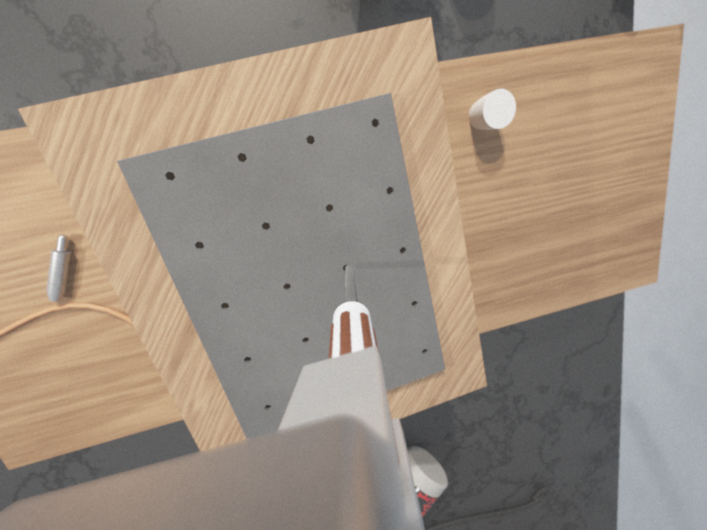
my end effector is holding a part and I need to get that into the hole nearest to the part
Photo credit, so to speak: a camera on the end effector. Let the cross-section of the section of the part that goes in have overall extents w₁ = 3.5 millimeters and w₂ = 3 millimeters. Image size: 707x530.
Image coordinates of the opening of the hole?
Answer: (346, 268)

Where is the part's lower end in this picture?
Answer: (348, 268)

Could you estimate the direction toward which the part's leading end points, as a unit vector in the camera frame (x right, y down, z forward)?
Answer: [-0.03, -0.31, 0.95]

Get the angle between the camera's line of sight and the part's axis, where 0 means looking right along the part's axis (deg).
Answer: 18°

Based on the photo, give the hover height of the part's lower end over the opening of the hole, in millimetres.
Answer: 3.3 mm

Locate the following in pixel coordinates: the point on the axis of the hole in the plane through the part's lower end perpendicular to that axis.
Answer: (347, 270)

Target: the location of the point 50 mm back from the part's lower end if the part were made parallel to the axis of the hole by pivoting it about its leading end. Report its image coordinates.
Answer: (376, 308)

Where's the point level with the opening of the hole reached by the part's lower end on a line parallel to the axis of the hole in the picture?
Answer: (347, 266)

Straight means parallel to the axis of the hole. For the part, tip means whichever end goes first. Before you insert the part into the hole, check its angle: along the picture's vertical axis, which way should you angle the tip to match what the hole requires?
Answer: Down

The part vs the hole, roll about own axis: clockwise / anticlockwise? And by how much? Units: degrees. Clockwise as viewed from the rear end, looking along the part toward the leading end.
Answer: Can't tell exactly from this view: probably between 10° clockwise and 25° anticlockwise. A closer look or another angle would help.

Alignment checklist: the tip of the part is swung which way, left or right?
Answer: right

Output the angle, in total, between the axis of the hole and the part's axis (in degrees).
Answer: 10°
